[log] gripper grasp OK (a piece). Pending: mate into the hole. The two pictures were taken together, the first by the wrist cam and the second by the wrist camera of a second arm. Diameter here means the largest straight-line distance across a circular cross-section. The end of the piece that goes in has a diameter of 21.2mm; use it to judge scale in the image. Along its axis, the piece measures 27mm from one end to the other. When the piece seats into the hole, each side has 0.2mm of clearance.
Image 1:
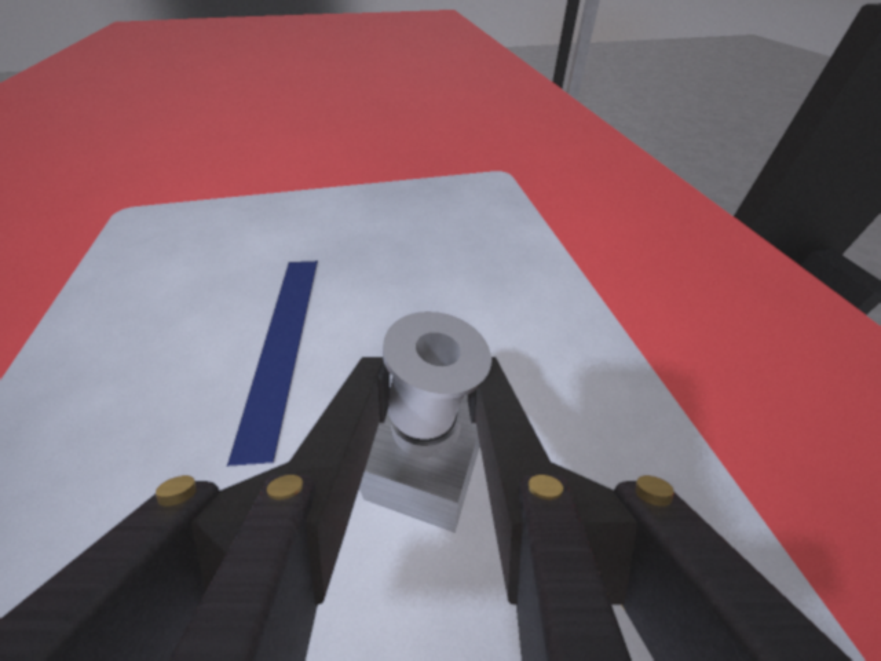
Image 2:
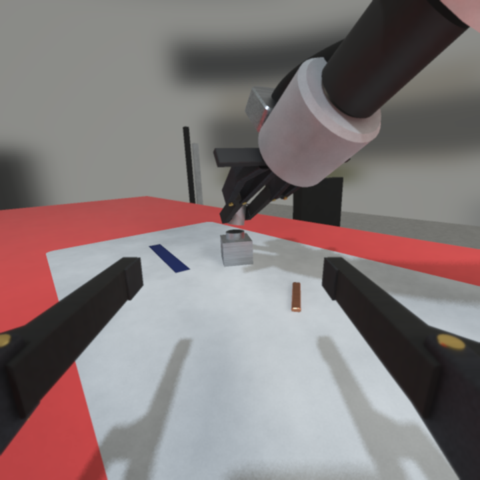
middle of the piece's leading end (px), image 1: (422, 407)
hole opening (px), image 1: (425, 412)
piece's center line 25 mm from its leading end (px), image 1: (436, 354)
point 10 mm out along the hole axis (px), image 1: (424, 396)
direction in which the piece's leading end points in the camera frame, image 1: [-0.19, 0.70, 0.69]
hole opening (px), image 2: (235, 231)
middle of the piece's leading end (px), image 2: (235, 224)
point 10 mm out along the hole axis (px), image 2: (234, 223)
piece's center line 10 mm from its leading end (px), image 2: (236, 216)
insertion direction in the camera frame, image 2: [0.04, 0.96, 0.27]
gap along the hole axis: 10.3 mm
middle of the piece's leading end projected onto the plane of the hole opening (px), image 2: (236, 232)
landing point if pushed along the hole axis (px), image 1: (423, 424)
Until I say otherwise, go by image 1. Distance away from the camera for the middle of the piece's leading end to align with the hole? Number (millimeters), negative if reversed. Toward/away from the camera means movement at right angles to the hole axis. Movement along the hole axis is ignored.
4.3
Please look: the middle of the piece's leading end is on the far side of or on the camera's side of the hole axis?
camera's side
